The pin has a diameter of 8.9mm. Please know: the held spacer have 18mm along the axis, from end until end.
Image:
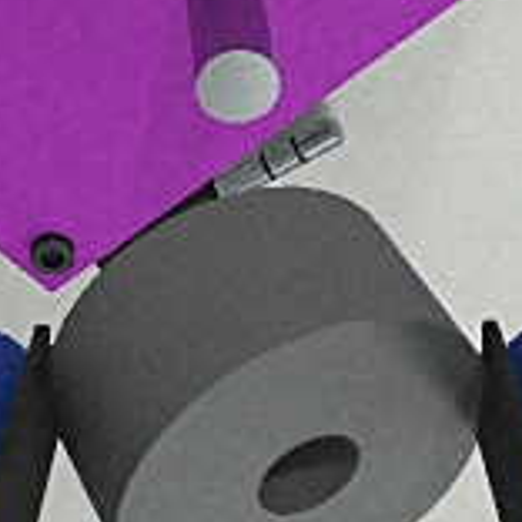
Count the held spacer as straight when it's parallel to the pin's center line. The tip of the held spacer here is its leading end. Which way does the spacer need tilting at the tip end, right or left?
Right

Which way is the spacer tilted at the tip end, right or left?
Left

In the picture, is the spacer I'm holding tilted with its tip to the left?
Yes

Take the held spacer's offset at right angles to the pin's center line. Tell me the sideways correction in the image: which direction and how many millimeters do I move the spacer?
Right, 4.4 mm

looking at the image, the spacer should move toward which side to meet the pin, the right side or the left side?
the right side

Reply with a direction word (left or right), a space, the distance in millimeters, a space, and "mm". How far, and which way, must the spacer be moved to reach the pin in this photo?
right 4.4 mm

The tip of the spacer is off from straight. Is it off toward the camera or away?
toward

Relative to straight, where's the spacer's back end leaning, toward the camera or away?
It's leaning away from the camera.

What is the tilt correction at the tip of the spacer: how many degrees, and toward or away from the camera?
5.7° away from the camera

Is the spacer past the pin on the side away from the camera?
Yes

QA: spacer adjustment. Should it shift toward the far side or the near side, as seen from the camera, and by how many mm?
Near side, 4.8 mm

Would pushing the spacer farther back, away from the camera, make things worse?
Yes
